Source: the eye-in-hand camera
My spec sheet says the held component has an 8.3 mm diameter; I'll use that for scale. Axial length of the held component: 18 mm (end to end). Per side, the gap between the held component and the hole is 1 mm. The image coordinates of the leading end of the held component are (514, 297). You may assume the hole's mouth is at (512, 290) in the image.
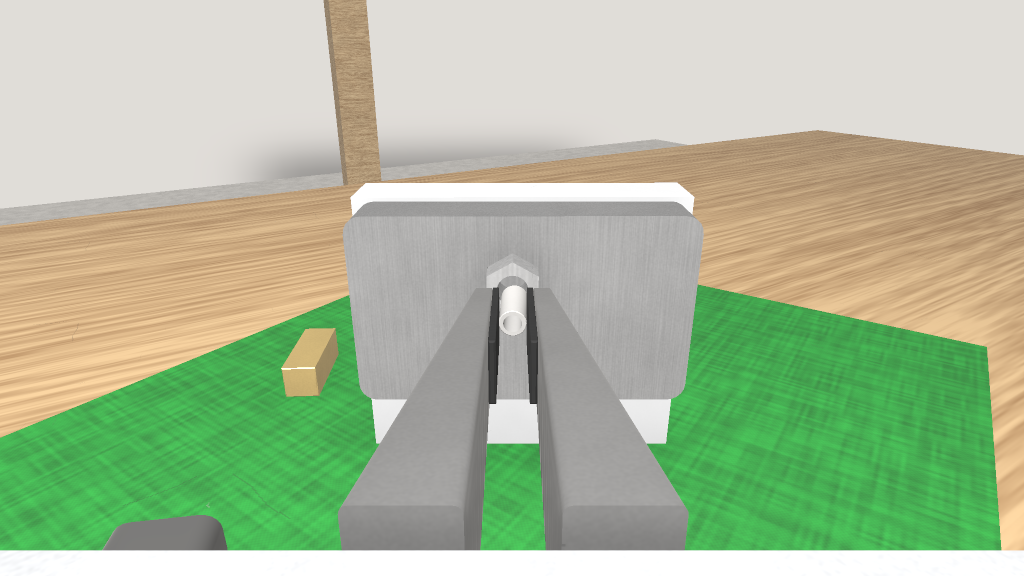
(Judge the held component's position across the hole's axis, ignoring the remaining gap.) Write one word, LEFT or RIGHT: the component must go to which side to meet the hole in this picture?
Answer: LEFT
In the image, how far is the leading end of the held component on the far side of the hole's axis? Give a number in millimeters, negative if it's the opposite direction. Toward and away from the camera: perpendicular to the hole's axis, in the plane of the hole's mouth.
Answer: 0.9
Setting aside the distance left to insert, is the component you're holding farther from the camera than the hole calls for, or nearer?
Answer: Farther
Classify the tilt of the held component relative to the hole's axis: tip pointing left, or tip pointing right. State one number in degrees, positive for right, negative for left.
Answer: 2
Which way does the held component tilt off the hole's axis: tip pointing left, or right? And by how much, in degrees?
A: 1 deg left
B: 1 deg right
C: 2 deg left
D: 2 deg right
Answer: D
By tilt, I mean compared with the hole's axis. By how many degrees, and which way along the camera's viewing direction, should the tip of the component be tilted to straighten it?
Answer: 2° away from the camera
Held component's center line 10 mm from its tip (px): (513, 311)
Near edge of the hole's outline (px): (512, 275)
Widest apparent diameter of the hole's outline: 32 px
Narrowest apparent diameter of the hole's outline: 29 px
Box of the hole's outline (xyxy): [496, 276, 528, 305]
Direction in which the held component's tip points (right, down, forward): [0.03, -0.41, 0.91]
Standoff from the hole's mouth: 3.4 mm
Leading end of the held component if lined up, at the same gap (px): (512, 294)
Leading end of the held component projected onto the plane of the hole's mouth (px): (514, 293)
